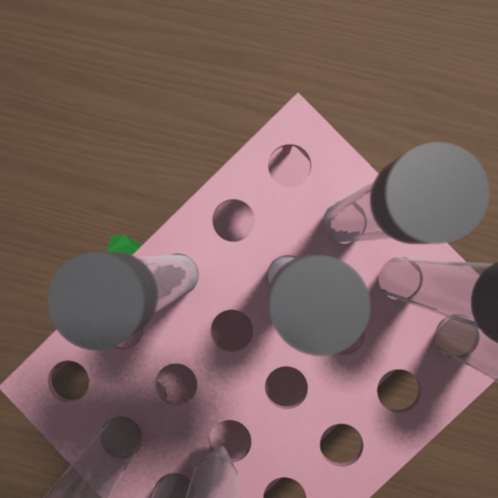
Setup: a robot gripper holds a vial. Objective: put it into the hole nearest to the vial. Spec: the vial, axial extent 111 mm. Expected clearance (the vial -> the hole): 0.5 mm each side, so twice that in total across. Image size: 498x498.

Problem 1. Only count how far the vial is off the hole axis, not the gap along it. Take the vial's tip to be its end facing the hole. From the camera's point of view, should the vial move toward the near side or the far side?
Toward the near side.
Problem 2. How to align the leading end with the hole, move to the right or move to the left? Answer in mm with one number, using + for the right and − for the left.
3.1
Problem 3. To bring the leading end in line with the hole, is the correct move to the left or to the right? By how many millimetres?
3.1 mm right
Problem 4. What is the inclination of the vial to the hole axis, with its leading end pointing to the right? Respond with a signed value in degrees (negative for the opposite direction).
0
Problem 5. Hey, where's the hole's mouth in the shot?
[230, 441]
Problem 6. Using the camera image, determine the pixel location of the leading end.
[220, 450]
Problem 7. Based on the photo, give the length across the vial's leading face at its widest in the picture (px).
10
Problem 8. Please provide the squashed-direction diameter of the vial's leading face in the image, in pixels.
10
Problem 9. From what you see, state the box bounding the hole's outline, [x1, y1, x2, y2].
[209, 420, 251, 462]
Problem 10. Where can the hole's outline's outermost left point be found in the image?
[209, 437]
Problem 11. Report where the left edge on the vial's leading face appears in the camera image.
[215, 449]
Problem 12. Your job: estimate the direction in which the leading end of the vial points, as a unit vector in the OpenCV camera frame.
[0.04, 0.00, 1.00]
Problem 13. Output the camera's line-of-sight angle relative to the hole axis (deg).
34
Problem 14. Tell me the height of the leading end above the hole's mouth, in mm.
1.0
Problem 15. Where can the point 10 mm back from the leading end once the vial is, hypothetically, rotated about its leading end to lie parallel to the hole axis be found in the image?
[217, 468]
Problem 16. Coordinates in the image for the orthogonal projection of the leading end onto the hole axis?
[229, 442]
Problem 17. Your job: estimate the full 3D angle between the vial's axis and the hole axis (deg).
0
